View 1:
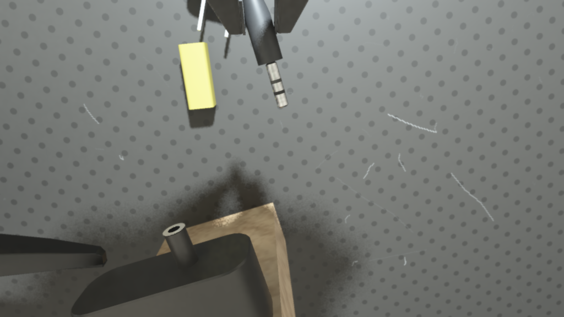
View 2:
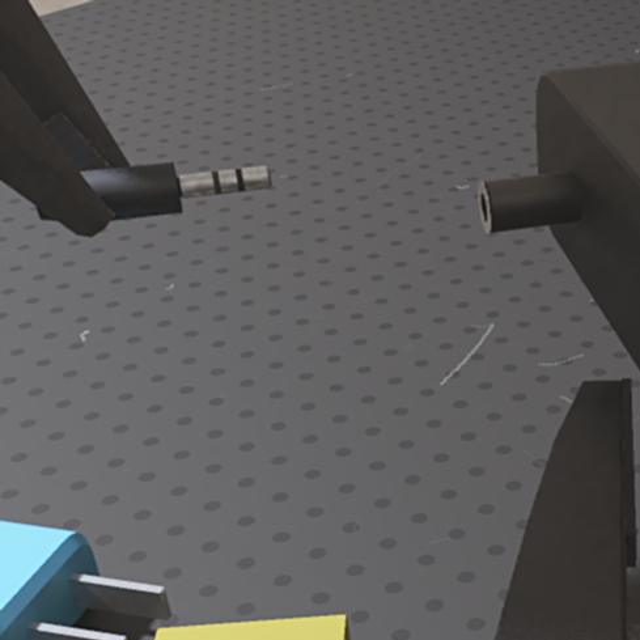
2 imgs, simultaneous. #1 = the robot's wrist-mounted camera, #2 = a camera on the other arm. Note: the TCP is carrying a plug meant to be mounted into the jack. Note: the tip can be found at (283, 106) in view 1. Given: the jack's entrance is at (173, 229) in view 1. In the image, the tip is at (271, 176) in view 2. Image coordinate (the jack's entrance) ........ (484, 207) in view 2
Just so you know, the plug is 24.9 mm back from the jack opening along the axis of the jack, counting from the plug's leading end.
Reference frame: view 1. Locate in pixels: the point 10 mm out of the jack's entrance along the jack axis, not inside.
(161, 200)
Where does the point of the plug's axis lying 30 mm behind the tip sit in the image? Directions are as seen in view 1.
(254, 6)
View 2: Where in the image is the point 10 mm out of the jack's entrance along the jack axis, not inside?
(408, 217)
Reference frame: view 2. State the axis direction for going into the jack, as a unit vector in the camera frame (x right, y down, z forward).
[0.95, -0.17, 0.25]
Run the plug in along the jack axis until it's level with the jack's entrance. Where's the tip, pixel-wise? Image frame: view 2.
(428, 158)
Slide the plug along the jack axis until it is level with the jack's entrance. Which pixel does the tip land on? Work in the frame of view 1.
(304, 178)
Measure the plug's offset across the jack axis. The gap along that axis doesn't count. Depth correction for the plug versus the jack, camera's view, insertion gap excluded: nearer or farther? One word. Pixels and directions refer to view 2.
nearer
